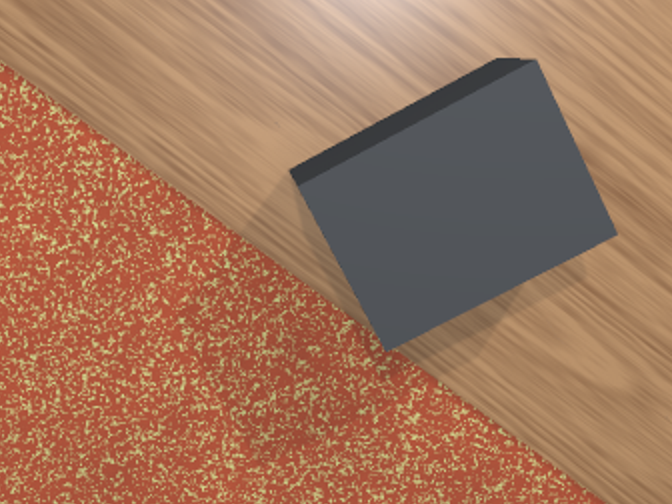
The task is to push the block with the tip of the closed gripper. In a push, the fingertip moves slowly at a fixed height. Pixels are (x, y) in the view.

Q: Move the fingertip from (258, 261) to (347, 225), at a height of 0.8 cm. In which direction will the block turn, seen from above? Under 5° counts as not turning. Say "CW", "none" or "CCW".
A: none
